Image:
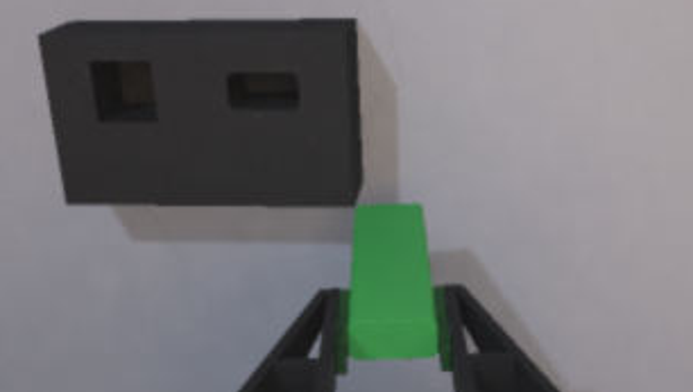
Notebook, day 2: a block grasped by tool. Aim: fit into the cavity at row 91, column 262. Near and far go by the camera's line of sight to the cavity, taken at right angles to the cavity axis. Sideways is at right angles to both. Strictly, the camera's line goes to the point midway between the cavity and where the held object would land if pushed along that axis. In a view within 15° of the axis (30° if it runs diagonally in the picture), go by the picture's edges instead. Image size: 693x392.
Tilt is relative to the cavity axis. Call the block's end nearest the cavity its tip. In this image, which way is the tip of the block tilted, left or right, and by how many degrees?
Left, 6 degrees
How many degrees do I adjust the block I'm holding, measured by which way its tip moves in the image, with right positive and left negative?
6°
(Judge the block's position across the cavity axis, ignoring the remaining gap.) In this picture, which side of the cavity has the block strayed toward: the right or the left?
It has strayed toward the right.
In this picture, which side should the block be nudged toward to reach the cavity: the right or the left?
It should be nudged toward the left.
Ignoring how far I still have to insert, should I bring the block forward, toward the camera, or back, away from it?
I should bring it forward.
